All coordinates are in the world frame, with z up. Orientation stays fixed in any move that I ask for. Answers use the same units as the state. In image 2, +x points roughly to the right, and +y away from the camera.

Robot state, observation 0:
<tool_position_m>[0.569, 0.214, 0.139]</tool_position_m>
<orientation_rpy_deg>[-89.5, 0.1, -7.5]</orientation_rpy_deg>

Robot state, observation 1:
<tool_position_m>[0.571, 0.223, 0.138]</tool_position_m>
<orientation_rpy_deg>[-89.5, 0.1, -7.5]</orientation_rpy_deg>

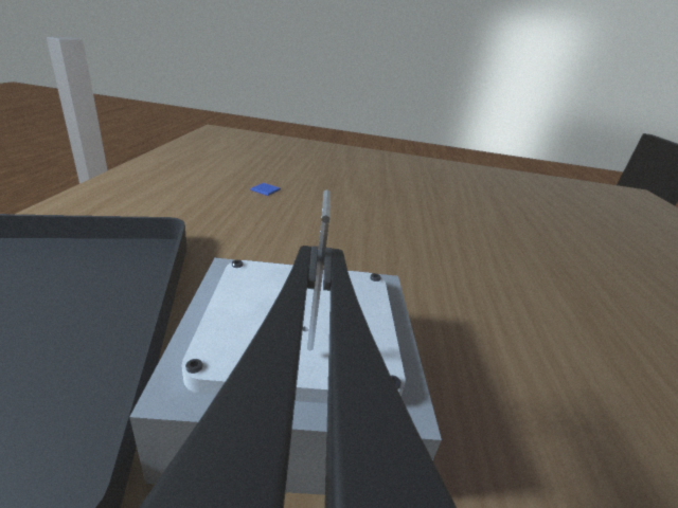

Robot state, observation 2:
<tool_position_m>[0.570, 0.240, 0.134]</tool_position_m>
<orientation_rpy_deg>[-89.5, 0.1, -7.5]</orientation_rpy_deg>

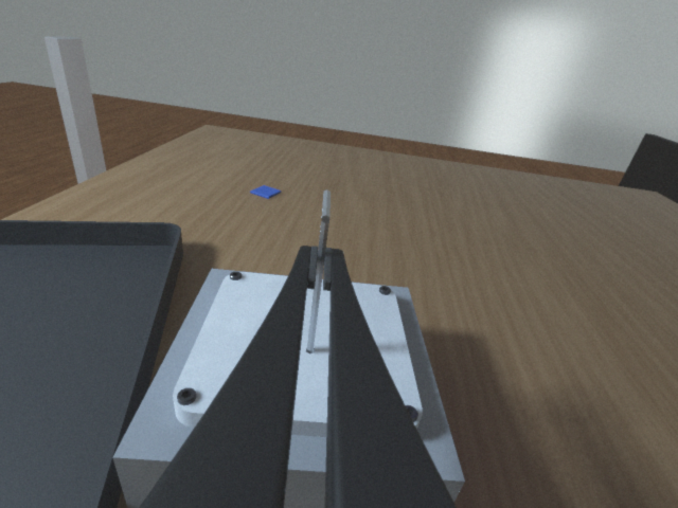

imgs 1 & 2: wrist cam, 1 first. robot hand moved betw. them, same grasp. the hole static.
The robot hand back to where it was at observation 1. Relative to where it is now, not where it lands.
[0.001, -0.017, 0.004]
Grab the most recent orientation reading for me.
[-89.5, 0.1, -7.5]
